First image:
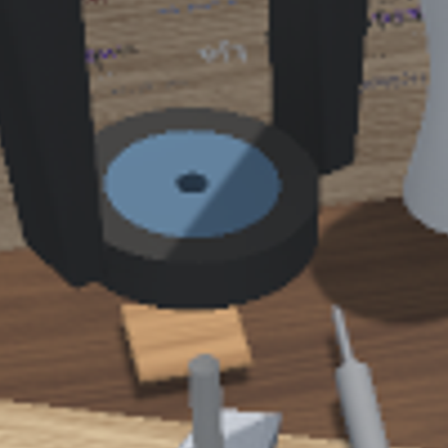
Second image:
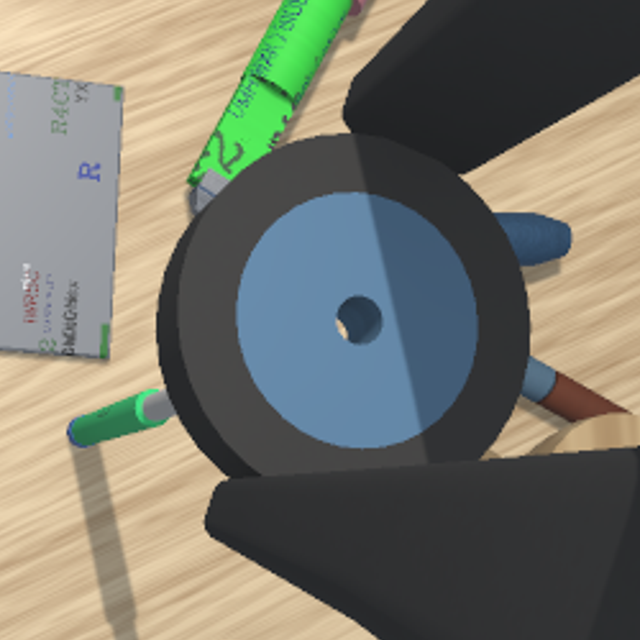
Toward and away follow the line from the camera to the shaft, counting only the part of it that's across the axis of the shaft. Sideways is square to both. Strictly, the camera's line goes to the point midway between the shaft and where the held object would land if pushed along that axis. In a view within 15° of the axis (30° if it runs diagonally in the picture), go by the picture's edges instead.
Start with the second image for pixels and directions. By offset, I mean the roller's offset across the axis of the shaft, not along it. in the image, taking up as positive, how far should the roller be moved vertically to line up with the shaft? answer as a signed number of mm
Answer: -1.2 mm
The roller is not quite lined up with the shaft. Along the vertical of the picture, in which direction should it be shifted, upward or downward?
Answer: Downward
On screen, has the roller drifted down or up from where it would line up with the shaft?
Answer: Up
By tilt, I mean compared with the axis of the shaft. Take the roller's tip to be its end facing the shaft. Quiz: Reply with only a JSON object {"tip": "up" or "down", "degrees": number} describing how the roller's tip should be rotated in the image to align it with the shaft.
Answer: {"tip": "up", "degrees": 2.8}
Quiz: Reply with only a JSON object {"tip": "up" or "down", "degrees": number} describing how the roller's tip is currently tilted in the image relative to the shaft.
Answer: {"tip": "down", "degrees": 2.8}
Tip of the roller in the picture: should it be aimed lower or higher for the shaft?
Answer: higher
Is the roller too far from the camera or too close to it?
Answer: Too close to the camera, by 1.2 mm.
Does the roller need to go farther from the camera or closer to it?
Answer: Farther from the camera, by 1.2 mm.
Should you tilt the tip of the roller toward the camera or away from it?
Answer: away
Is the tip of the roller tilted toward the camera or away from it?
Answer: toward
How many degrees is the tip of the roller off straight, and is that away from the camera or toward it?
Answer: 2.3°, toward the camera
